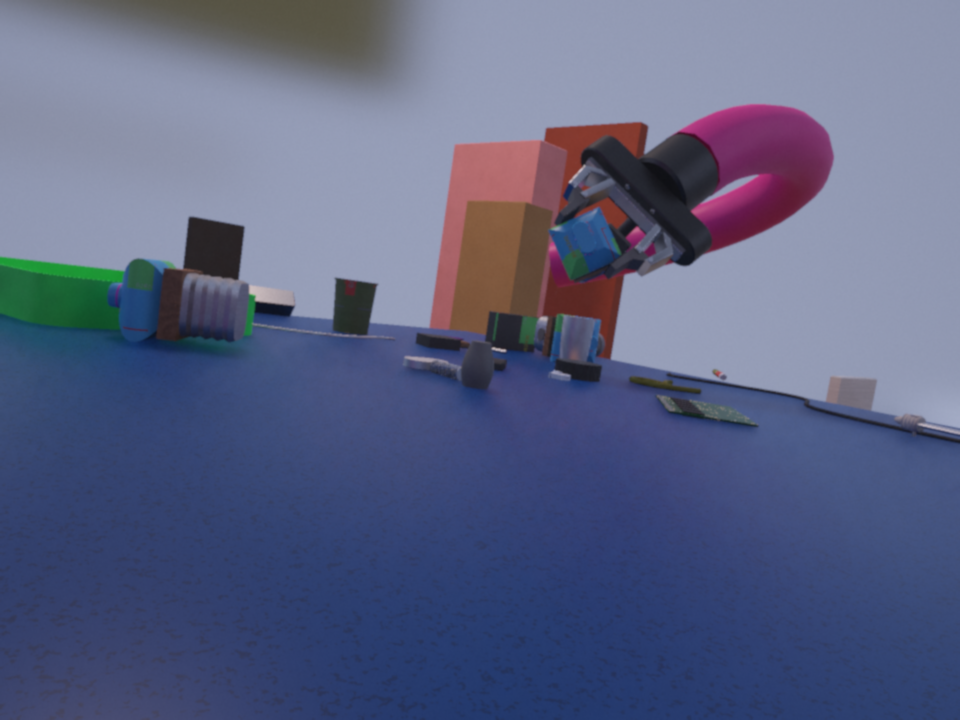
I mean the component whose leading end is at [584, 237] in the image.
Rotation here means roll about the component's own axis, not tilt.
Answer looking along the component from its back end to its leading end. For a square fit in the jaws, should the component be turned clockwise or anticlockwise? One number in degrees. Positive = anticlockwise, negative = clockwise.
-19
